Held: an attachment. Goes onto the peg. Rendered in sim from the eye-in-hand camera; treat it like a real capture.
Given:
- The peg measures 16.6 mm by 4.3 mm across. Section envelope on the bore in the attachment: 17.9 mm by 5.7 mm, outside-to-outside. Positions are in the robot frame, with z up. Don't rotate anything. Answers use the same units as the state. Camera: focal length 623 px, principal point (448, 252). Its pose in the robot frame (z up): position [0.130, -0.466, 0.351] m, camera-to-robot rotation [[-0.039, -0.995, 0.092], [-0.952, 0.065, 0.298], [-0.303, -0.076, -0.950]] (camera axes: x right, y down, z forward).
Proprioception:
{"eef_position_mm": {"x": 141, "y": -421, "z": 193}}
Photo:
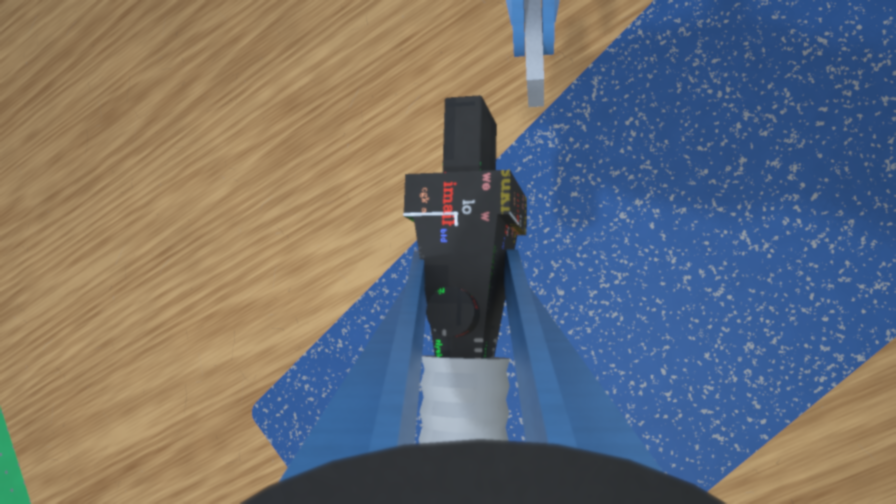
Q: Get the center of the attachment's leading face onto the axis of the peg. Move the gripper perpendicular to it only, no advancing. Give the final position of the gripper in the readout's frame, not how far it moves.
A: {"x": 141, "y": -438, "z": 191}

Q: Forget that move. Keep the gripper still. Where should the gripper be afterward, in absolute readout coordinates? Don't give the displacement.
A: {"x": 141, "y": -421, "z": 193}
